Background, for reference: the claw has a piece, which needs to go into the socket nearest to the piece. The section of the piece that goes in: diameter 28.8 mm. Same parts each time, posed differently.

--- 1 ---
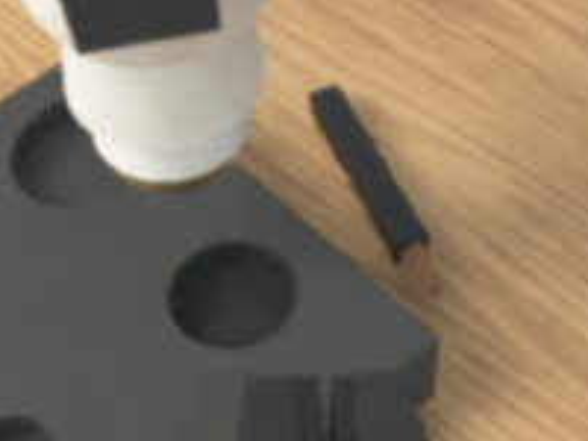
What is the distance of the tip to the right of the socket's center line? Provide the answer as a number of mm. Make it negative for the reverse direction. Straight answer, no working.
-5.5
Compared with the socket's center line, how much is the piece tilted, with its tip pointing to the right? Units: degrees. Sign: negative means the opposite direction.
-3.3
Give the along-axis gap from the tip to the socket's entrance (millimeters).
30.7 mm

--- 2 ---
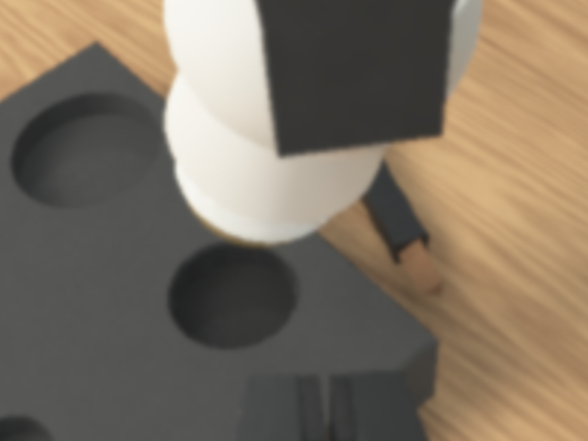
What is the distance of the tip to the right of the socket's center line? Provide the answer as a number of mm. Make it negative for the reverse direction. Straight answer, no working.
8.5
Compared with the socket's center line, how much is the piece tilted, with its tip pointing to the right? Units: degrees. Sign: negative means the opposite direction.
-14.4
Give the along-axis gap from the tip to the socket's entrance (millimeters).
36.3 mm

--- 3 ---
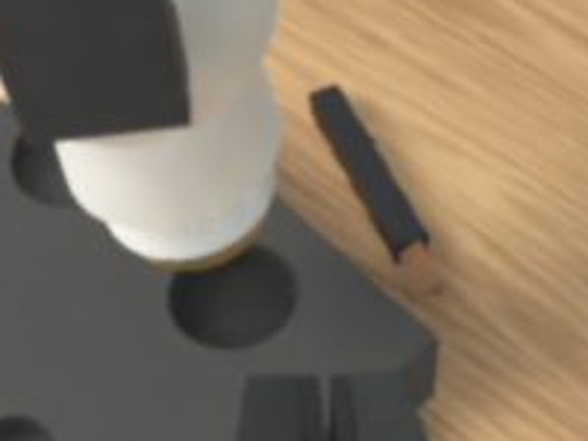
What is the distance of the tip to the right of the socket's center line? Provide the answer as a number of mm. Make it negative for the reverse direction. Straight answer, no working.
-3.8
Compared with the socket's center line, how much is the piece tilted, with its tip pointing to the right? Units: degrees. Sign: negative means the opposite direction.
3.9
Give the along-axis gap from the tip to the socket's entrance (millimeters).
37.1 mm

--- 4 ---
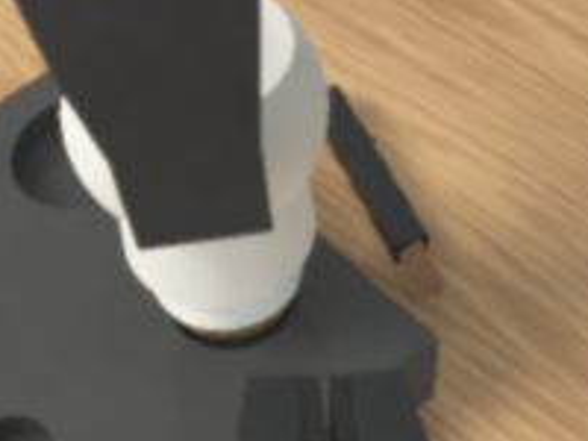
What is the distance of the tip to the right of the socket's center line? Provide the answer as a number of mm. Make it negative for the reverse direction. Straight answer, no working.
0.0
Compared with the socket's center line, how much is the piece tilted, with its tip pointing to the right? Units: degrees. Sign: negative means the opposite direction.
0.0
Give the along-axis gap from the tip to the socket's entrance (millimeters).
2.0 mm

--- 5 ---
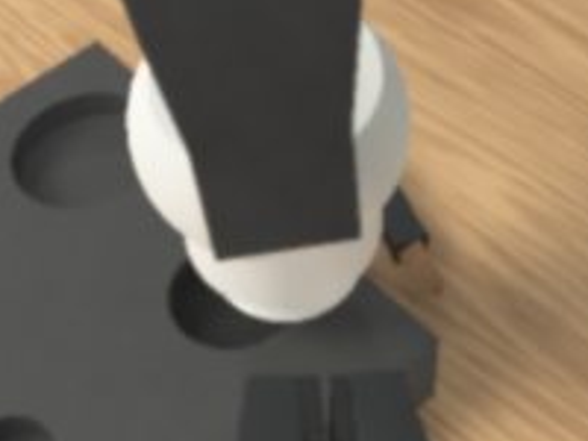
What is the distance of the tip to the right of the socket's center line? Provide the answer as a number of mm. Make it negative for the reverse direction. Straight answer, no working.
13.5
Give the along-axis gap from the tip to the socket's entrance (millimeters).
7.4 mm

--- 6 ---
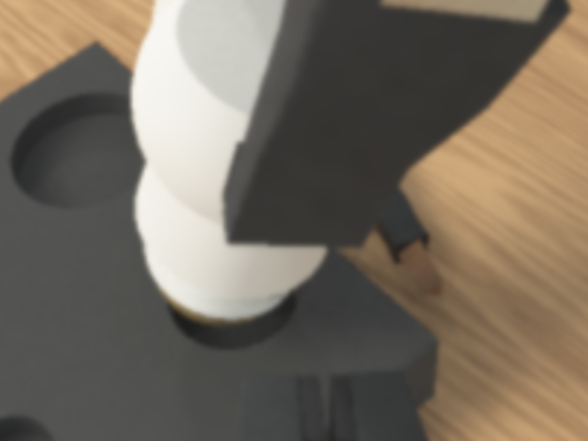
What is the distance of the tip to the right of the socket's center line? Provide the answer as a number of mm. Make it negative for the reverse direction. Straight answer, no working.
-2.6
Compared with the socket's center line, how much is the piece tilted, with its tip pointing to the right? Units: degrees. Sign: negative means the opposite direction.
-15.9
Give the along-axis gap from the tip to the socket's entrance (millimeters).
8.9 mm

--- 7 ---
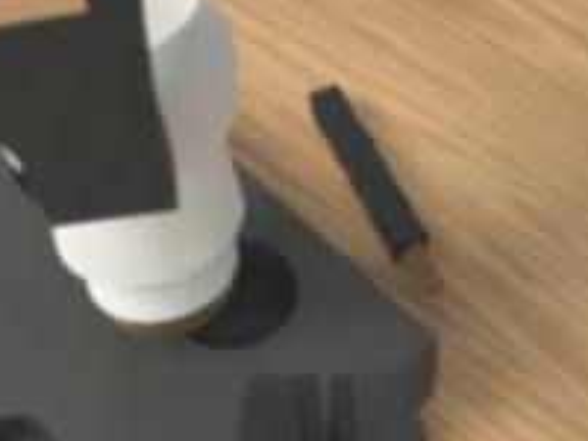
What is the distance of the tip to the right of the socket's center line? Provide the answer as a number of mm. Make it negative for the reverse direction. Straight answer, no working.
-14.0
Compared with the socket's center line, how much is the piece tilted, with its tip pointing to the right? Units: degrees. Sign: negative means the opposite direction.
0.0
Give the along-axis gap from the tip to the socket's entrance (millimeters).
4.3 mm

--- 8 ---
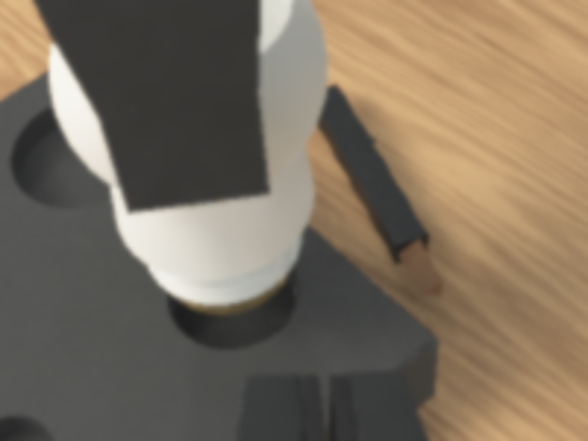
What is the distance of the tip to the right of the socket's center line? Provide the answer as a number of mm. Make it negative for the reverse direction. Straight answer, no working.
0.1
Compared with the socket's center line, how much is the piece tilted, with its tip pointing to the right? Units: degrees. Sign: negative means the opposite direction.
-0.1
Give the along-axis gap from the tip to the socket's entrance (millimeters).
11.9 mm
